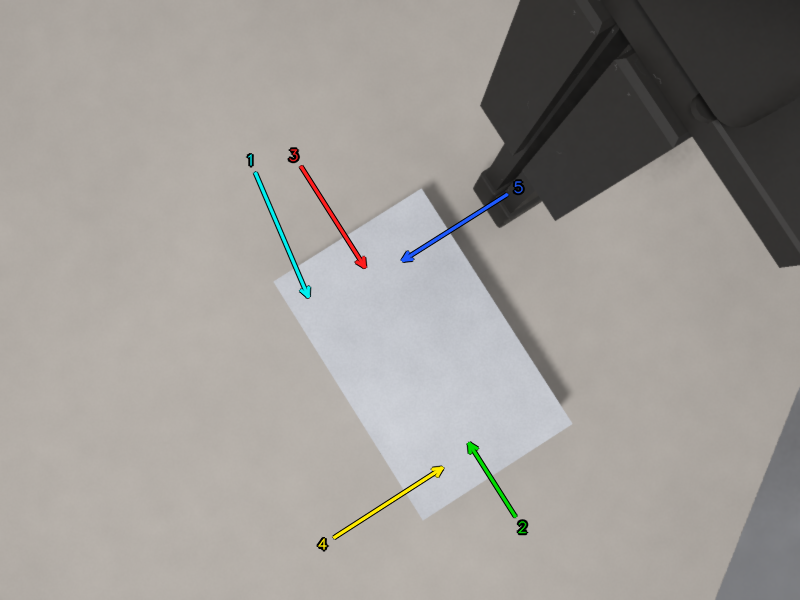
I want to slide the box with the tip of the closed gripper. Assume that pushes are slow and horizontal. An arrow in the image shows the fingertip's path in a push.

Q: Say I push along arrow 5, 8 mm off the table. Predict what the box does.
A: It slides, and turns counterclockwise by about 20° (seen from above).
